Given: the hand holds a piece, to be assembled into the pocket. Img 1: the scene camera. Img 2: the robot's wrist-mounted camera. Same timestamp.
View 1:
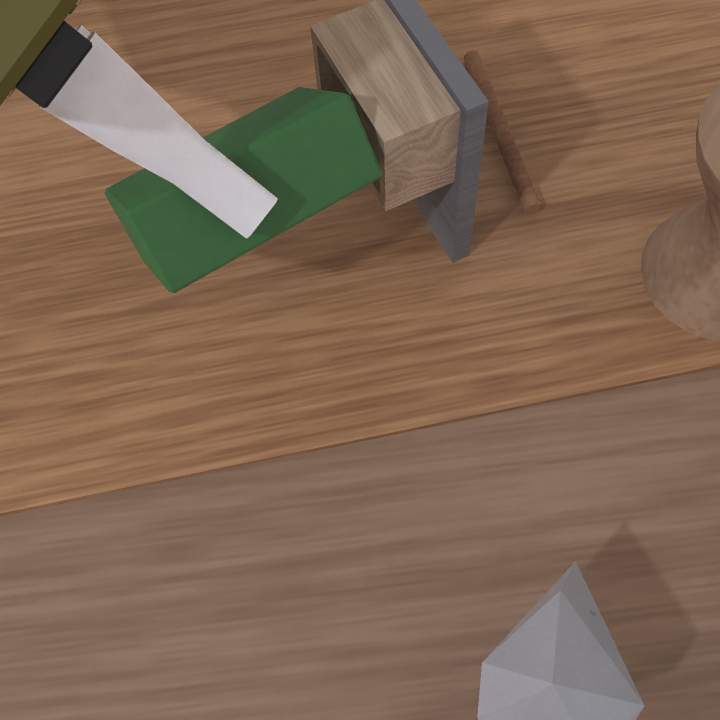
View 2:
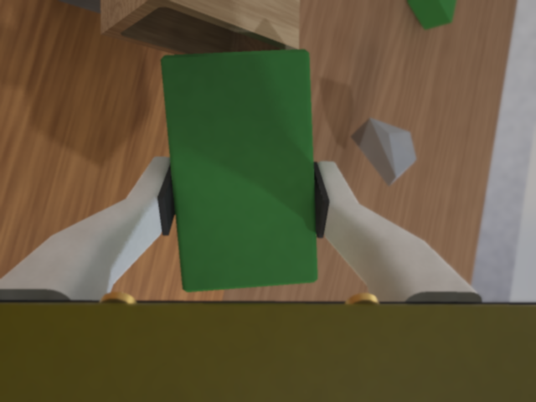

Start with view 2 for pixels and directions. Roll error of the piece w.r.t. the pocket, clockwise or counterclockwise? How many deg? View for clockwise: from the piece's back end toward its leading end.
40° counterclockwise

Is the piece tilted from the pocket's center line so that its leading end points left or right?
Left

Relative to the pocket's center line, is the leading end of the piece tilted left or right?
Left

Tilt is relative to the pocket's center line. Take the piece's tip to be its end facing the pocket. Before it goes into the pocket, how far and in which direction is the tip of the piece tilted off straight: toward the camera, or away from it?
5° toward the camera
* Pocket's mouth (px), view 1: (348, 120)
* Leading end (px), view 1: (340, 128)
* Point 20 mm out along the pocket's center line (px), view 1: (277, 149)
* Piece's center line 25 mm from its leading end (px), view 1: (254, 175)
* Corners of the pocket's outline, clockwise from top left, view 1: (316, 42), (378, 141), (380, 196), (322, 101)
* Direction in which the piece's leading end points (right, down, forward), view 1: [0.84, -0.51, 0.20]
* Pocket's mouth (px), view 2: (204, 42)
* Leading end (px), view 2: (236, 61)
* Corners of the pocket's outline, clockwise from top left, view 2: (117, 34), (161, 5), (283, 49), (231, 66)
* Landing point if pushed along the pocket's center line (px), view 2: (236, 42)
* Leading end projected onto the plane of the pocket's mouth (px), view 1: (358, 121)

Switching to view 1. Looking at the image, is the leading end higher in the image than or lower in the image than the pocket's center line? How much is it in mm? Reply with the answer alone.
1.3 mm lower
